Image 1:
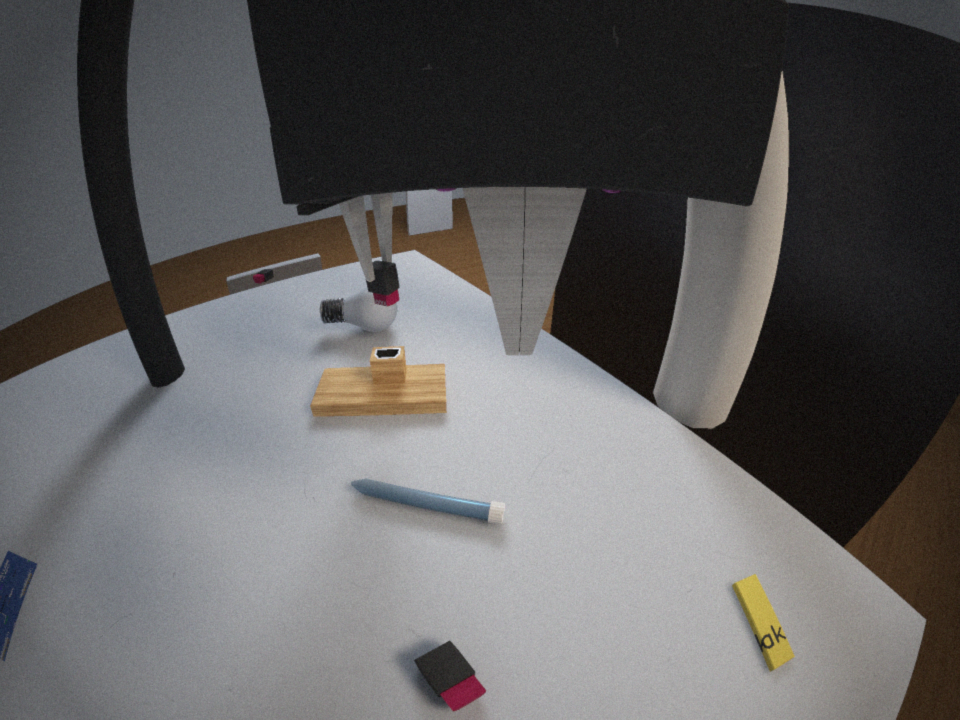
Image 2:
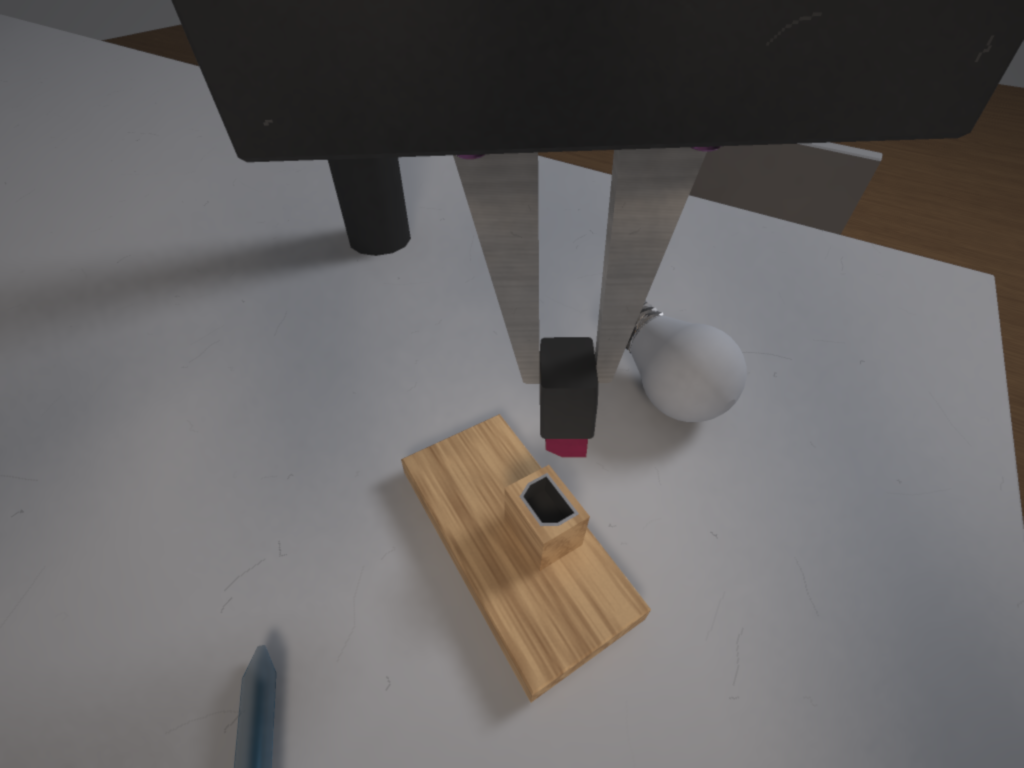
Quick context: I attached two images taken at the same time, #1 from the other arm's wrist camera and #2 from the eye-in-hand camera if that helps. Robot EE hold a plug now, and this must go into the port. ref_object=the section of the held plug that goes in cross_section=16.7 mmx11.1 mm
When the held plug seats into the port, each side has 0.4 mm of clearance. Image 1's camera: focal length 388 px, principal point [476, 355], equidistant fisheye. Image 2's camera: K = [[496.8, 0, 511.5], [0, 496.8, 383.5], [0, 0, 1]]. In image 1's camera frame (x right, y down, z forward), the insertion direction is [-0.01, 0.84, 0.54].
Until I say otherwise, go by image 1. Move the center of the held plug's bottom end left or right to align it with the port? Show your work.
Tip at [385, 301], port at [387, 353]
Gap along the axis ≈ 43.0 mm
Pushed straight in, it lands at [392, 353]
Its miss has a component of 4.8 px right
Scale that way ≈ 1.3 px/mm
Offset = 4.8 / 1.3 = 3.7 mm
=> Left
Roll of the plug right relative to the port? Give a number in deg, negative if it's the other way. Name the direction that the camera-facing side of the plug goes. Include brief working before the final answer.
Across its tip, its midline runs from [377, 300] to [394, 303]
Matched to the port, that would run from [374, 303] to [397, 300]
So it's rolled about 33° left
=> -33
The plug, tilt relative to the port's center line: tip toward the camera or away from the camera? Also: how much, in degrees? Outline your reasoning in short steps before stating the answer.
If it were straight, the plug would be seen about 66° from end-on
It's seen about 64° from end-on
Its upper end leans 66 - 64 = 2° toward the camera, so its tip points away from the camera
=> Away, 2 degrees
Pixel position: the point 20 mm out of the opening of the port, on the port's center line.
[384, 330]
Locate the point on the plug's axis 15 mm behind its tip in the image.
[382, 282]
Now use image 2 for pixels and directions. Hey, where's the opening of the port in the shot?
[546, 501]
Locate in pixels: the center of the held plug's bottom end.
[564, 434]
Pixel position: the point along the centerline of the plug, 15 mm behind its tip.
[566, 398]
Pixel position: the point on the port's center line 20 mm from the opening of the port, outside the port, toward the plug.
[550, 470]
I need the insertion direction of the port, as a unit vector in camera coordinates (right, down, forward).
[-0.02, 0.69, 0.73]
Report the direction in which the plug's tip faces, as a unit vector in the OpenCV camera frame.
[0.04, 0.71, 0.71]
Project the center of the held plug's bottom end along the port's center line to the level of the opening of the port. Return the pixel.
[552, 509]
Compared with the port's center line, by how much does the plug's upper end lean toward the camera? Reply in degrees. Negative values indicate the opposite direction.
-1
